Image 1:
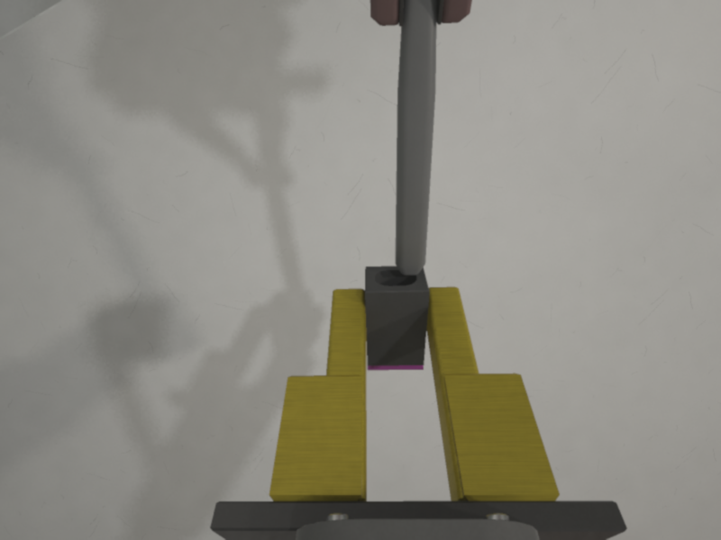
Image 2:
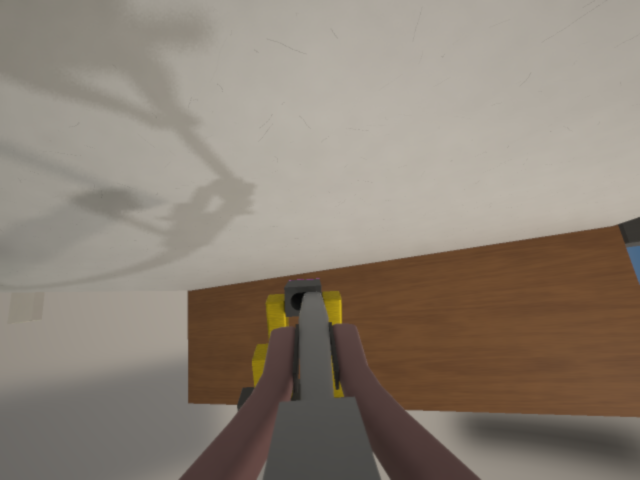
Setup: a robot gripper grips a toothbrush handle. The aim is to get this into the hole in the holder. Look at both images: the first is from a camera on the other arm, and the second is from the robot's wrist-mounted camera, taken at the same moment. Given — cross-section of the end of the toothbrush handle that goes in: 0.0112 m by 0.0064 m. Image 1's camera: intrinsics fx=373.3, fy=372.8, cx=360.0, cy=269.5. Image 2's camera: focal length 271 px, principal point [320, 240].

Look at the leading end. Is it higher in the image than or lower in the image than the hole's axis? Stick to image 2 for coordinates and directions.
higher
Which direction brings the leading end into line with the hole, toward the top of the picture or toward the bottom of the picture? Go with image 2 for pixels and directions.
down
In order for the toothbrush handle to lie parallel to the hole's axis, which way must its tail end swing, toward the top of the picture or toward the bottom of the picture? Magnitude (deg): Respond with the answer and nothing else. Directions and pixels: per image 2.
down, 2.1°
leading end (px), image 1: [409, 272]
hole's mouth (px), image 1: [395, 277]
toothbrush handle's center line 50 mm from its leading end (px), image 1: [415, 131]
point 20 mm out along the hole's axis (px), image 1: [396, 228]
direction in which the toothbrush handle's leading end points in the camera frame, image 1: [0.03, 0.87, 0.49]
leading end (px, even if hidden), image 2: [312, 296]
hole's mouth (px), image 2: [303, 301]
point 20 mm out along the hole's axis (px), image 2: [302, 308]
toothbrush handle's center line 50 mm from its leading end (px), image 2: [313, 313]
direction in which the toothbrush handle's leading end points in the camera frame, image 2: [-0.03, 0.07, 1.00]
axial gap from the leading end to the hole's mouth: 0.5 mm
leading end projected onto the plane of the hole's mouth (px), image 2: [312, 296]
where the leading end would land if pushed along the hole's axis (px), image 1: [409, 273]
